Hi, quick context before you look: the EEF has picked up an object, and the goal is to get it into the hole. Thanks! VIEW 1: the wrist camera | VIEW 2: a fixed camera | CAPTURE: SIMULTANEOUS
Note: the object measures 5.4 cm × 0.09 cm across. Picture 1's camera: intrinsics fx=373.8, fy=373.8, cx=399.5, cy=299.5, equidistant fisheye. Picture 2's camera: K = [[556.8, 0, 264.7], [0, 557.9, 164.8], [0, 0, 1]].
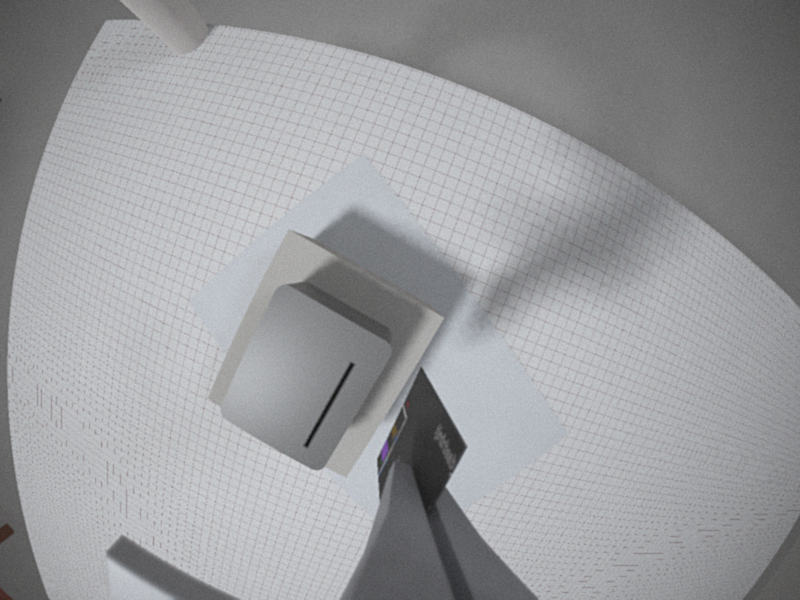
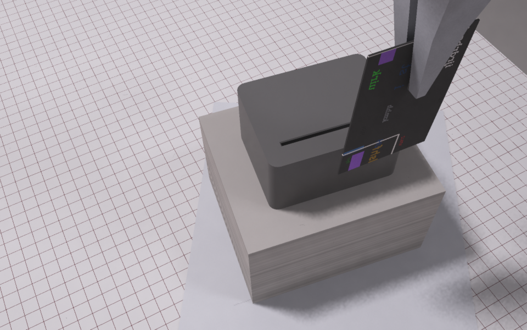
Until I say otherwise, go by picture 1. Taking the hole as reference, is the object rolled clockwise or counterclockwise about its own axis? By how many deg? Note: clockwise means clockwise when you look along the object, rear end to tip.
6° counterclockwise

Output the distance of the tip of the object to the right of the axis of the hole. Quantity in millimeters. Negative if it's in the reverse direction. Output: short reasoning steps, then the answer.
Tip at (398, 415), hole at (327, 407)
Gap along the axis ≈ 7.8 mm
Pushed straight in, it lands at (398, 409)
Its miss has a component of 69.9 px right
Scale that way ≈ 1.94 px/mm
Offset = 69.9 / 1.94 = 36.0 mm
Answer: 36.0

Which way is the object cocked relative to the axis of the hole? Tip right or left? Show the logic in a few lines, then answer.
Tip at (398, 415)
50 mm back along its center line: (409, 463)
If it were straight, that would be at (401, 465)
The difference has a component of 7.3 px right
At about 2.67 px/mm, that's 7.3 / 2.67 = 2.7 mm
Its rear end leans asin(2.7 / 50) = 3° that way, so its tip points left
Answer: left

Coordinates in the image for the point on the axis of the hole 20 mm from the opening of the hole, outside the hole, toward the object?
(321, 422)

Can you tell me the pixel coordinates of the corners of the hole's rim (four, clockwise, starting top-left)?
(350, 362), (354, 364), (307, 447), (304, 445)

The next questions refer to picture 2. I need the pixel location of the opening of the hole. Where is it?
(326, 131)

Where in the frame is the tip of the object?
(381, 157)

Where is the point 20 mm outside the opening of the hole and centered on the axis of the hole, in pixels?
(329, 107)

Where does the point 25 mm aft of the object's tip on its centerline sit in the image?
(392, 128)

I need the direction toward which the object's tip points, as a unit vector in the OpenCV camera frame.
[-0.03, 0.55, 0.83]

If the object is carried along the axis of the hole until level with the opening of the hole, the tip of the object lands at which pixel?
(379, 165)

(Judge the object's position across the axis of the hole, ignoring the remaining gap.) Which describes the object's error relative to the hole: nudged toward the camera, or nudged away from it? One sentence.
It's nudged toward the camera.

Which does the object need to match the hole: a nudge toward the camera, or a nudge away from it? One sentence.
It needs a nudge away from the camera.
